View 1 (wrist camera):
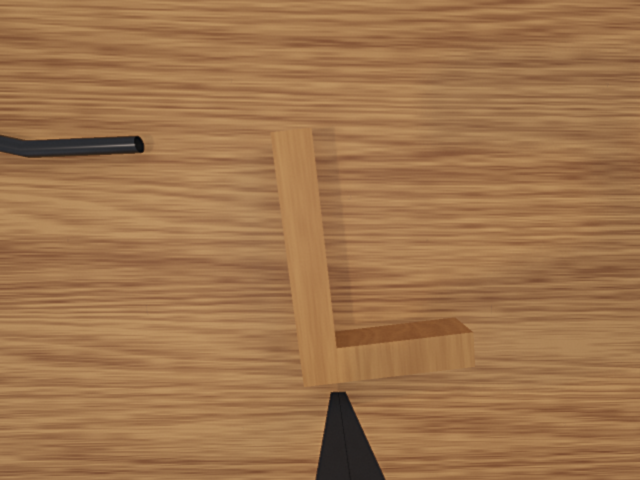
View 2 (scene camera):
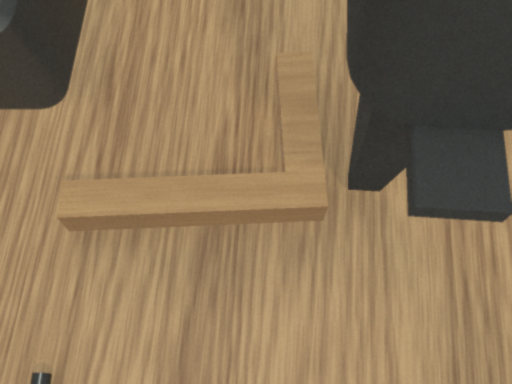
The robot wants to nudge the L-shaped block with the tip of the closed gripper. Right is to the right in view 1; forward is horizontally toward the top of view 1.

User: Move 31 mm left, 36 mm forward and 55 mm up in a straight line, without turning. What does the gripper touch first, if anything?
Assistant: Nothing
